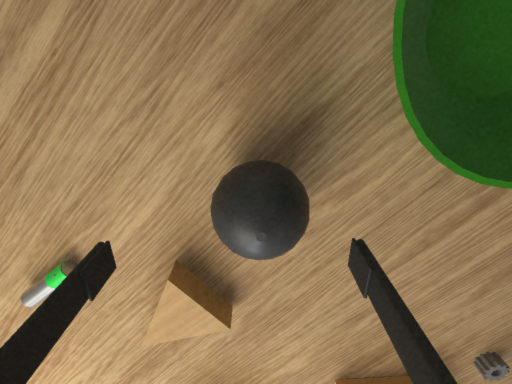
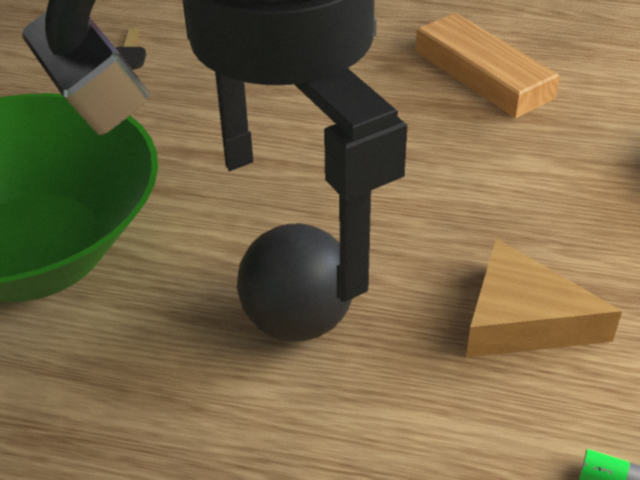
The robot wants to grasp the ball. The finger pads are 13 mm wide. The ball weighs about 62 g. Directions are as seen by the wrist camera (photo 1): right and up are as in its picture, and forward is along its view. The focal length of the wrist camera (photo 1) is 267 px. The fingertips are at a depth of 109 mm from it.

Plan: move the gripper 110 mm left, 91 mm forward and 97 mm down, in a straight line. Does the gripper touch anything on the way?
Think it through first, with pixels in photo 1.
Path of the gripper's tip: [231, 252] to [95, 355]
Height above the table: 81 mm to 37 mm
Nothing is in the way.
Answer: No
